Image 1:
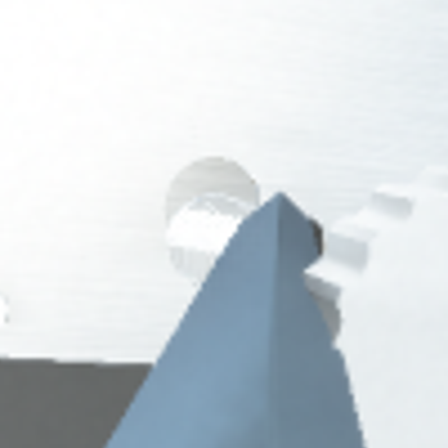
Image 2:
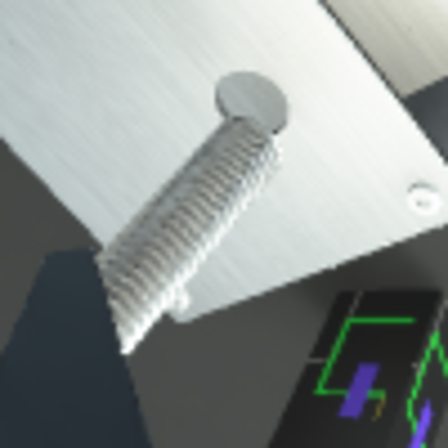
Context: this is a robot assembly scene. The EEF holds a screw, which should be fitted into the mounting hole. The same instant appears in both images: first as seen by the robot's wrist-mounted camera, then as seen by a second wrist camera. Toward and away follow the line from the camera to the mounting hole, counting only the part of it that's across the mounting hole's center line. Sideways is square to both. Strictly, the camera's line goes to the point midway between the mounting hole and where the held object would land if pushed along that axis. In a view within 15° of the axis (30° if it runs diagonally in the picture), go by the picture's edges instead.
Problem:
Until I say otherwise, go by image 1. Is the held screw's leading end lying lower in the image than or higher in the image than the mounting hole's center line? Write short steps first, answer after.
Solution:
Tip at (209, 239), mounting hole at (213, 205)
Gap along the axis ≈ 8.9 mm
Pushed straight in, it lands at (193, 225)
Its miss has a component of 18.4 px down in the image
Scale that way ≈ 8.78 px/mm
Offset = 18.4 / 8.78 = 2.1 mm
Answer: lower
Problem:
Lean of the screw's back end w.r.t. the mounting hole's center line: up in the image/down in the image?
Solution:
up
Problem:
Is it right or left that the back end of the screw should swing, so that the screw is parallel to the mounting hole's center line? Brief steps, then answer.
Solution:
Tip at (209, 239)
50 mm back along its center line: (431, 331)
If it were straight, that would be at (360, 368)
The difference has a component of 72.6 px right
At about 13.31 px/mm, that's 72.6 / 13.31 = 5.5 mm
Its back end leans asin(5.5 / 50) = 6° that way, so its tip points left
Answer: left
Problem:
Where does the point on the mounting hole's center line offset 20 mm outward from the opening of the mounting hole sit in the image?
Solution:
(256, 237)
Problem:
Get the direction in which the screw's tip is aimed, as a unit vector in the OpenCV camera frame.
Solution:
[-0.42, -0.03, 0.91]
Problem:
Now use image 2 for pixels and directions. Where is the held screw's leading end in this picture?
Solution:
(249, 146)
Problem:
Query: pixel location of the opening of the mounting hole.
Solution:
(251, 104)
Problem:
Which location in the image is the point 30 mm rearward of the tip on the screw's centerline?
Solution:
(126, 287)
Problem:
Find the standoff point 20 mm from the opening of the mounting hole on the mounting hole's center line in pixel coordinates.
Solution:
(194, 193)
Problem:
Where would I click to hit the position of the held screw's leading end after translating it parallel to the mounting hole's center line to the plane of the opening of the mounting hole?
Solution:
(272, 108)
